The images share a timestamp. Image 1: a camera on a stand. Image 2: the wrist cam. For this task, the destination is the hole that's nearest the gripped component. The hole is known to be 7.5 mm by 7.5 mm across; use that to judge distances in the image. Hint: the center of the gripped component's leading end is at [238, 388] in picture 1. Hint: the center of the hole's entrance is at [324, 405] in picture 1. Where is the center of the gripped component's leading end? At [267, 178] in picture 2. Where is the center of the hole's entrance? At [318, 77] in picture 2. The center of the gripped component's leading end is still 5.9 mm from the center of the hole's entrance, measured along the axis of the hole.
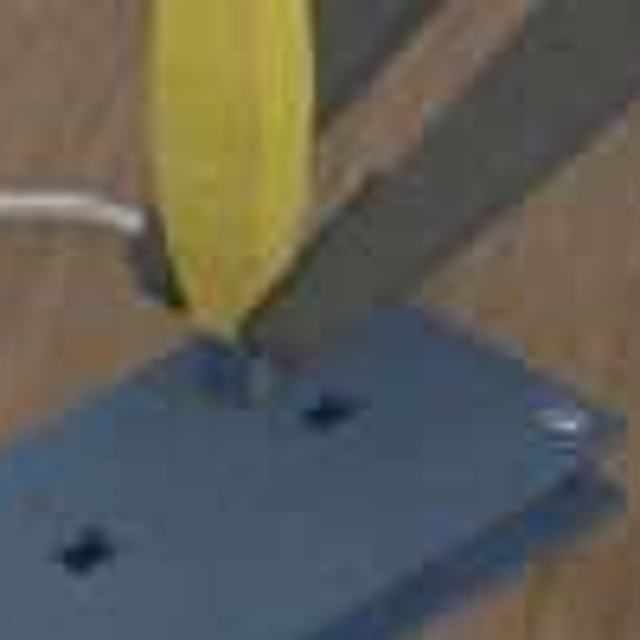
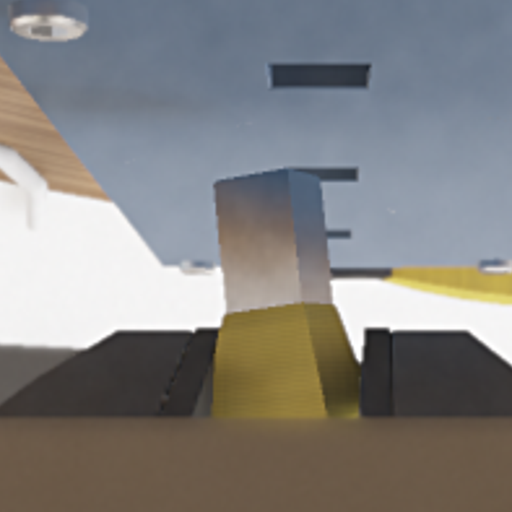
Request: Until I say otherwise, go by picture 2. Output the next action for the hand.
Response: Tilt the gripped component's back end 6 degrees left, pivoting on its tip. Roll it 23 degrees clockwise, as seen from its back end. Shift the gripped component 4 mm right and 10 mm toward the camera. Then guide it straight in.
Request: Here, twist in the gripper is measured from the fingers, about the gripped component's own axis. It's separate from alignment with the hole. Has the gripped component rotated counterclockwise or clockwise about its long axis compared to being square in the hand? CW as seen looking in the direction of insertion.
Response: counterclockwise
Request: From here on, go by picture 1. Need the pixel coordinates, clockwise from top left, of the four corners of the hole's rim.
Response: [282, 405], [326, 380], [366, 404], [323, 430]
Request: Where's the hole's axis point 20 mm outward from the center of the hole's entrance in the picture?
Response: [315, 271]
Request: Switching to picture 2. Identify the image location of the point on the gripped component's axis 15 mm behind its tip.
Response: [286, 363]
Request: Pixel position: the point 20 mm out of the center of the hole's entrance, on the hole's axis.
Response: [318, 341]
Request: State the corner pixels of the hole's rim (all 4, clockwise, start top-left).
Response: [267, 64], [369, 64], [366, 88], [270, 88]
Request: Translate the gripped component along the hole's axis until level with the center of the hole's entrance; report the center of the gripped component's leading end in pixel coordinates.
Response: [268, 107]
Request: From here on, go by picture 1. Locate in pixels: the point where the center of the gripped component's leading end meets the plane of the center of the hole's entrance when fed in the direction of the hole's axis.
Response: [241, 427]
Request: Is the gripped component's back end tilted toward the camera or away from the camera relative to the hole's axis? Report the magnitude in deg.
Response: toward, 6 degrees
